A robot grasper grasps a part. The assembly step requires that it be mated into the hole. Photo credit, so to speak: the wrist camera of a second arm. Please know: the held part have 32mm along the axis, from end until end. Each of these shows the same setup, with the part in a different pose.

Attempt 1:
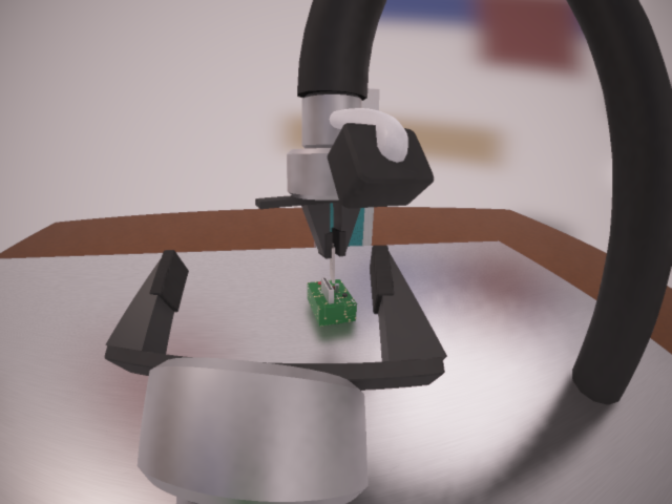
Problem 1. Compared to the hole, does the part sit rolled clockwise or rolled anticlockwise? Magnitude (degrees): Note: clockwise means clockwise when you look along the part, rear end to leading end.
Clockwise, 10.1 degrees
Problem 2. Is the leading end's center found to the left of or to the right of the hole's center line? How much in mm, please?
Right, 4.0 mm
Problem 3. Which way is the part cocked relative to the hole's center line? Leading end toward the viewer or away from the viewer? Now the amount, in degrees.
Toward, 3.0 degrees
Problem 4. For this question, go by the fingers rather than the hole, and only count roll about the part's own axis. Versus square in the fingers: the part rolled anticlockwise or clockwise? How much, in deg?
Clockwise, 18.4 degrees
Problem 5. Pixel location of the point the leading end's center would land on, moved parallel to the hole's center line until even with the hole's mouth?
(331, 284)
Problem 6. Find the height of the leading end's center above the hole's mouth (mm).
6.7 mm

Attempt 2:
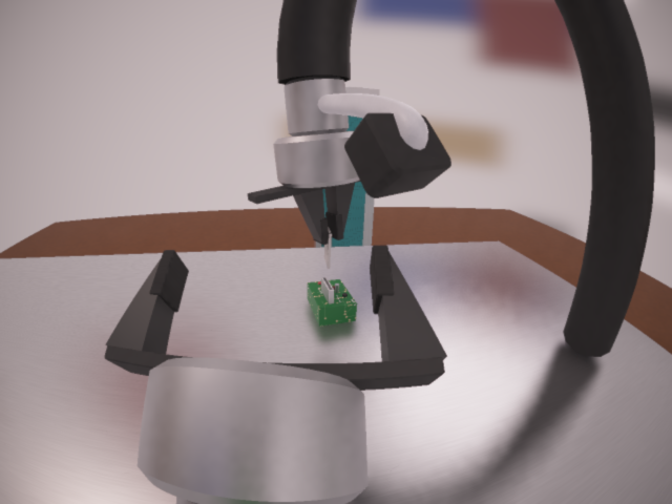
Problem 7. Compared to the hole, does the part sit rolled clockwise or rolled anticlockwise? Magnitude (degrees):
Clockwise, 7.6 degrees
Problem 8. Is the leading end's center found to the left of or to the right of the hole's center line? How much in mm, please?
Left, 1.0 mm
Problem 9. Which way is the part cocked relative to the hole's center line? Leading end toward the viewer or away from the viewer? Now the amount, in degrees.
Away, 2.4 degrees
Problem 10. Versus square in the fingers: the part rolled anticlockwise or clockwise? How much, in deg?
Clockwise, 25.5 degrees
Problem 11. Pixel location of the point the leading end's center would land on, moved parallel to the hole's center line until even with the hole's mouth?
(326, 281)
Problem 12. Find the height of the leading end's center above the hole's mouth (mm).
19.1 mm

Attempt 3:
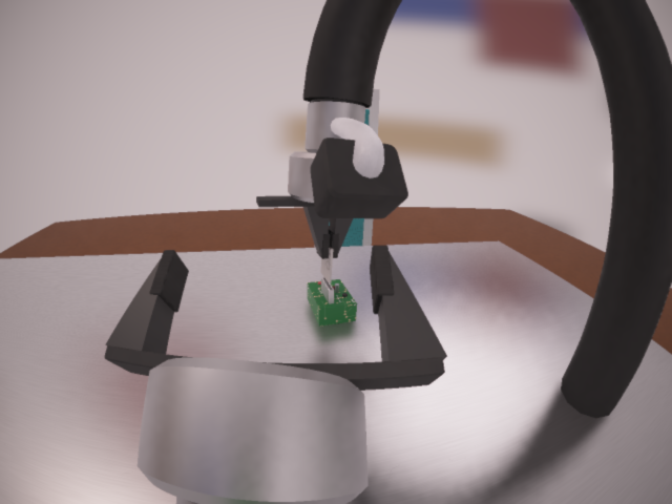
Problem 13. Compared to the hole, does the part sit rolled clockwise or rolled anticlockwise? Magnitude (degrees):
Anticlockwise, 3.4 degrees
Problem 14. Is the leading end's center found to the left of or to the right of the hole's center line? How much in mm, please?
Left, 1.8 mm
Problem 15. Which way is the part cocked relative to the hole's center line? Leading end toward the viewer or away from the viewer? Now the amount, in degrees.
Toward, 2.0 degrees
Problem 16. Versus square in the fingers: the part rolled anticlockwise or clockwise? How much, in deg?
0.0 degrees
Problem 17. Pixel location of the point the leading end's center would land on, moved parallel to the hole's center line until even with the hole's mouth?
(325, 280)
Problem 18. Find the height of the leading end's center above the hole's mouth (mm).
2.3 mm

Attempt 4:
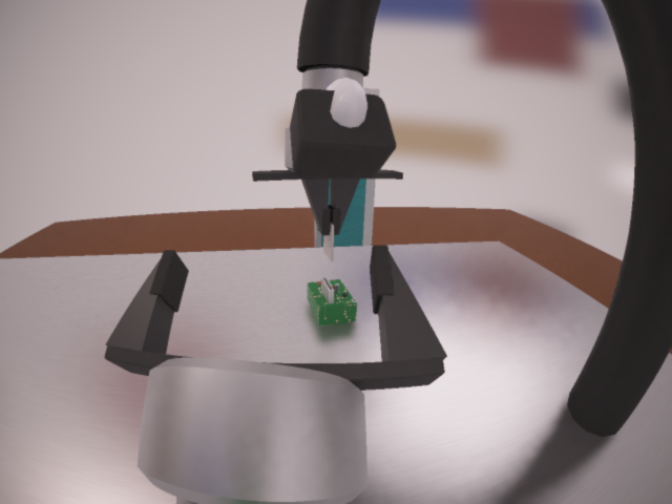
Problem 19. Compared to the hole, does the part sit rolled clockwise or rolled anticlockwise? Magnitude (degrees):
0.0 degrees
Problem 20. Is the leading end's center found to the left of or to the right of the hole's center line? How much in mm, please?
0.0 mm
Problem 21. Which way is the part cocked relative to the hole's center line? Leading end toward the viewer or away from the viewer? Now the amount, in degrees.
0.0 degrees
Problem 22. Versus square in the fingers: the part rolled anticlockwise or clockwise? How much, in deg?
0.0 degrees
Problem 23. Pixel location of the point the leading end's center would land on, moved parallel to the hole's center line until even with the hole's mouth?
(327, 283)
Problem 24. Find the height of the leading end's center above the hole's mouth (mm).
26.7 mm

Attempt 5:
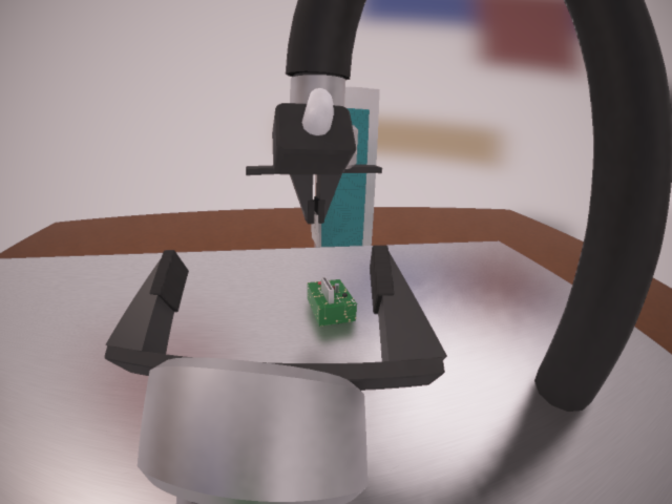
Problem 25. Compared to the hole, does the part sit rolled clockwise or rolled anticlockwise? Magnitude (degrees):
0.0 degrees
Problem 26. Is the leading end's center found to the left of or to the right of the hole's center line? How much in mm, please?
Left, 11.7 mm
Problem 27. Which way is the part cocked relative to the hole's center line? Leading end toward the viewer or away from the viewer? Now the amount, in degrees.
Away, 5.8 degrees
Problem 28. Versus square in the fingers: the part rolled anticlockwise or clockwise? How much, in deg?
Anticlockwise, 0.2 degrees
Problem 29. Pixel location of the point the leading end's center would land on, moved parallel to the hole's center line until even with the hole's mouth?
(315, 268)
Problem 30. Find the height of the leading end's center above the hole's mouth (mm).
28.1 mm

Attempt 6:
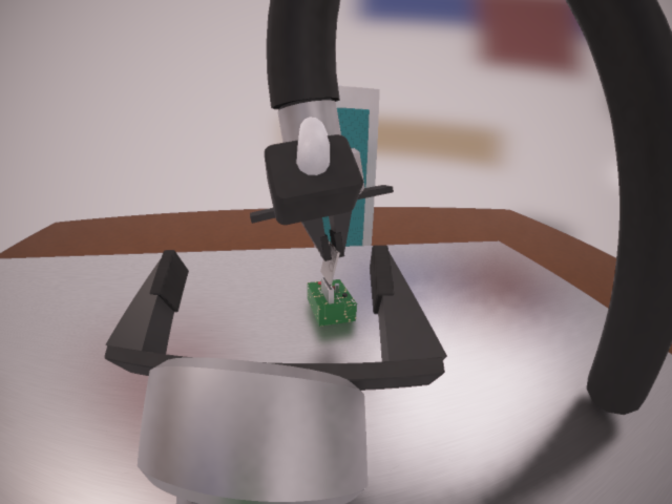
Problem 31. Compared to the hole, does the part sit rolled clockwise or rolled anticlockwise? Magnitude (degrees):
Anticlockwise, 6.1 degrees
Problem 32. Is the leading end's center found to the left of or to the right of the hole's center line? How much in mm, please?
Left, 1.7 mm
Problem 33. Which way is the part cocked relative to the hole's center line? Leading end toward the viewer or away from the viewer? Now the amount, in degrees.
Away, 2.1 degrees
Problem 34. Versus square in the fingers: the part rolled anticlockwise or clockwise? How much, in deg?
Anticlockwise, 4.2 degrees
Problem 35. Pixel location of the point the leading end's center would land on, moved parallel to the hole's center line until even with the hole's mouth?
(325, 281)
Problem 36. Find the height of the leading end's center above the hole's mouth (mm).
3.2 mm

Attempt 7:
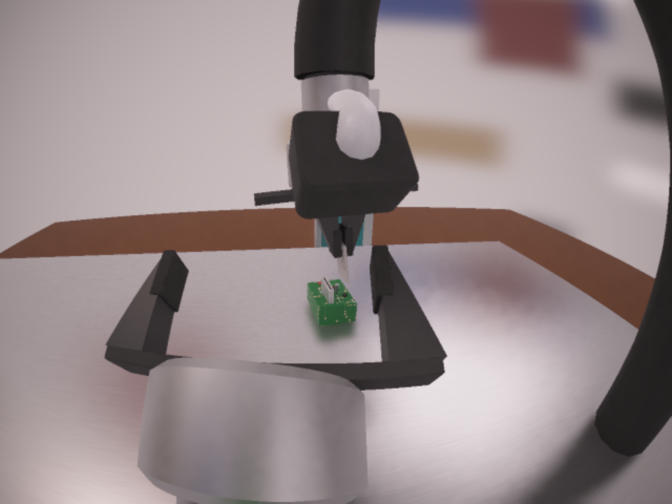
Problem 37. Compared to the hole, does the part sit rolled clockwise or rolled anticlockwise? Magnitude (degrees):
Clockwise, 1.0 degrees
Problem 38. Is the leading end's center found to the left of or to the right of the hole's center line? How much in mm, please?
Right, 13.9 mm
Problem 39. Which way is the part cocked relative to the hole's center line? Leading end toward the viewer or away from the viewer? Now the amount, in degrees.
Toward, 0.7 degrees
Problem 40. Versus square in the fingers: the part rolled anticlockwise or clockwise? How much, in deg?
0.0 degrees
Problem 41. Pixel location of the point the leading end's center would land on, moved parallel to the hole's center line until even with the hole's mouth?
(342, 296)
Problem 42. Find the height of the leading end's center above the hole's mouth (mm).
17.3 mm

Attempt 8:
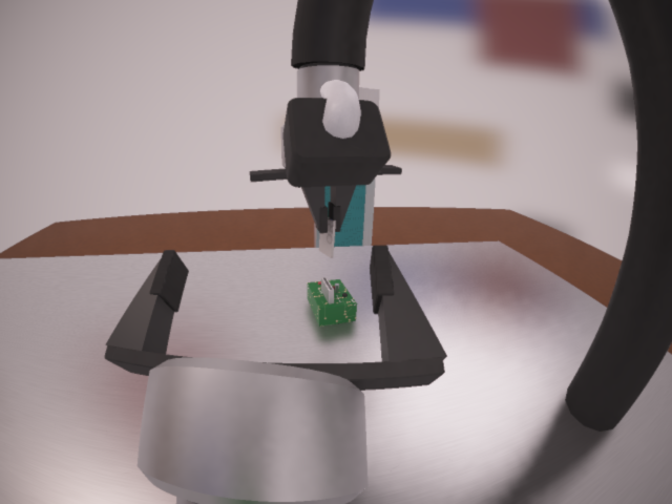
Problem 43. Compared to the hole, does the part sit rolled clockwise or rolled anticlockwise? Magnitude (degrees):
Anticlockwise, 10.9 degrees
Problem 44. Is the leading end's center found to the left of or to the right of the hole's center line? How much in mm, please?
Left, 2.2 mm
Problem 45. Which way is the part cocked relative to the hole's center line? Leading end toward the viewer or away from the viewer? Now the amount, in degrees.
Toward, 5.4 degrees
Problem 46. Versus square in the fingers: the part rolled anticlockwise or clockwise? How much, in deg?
Anticlockwise, 11.2 degrees
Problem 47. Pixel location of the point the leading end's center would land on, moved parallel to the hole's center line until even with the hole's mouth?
(325, 284)
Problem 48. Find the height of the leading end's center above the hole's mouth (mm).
29.1 mm
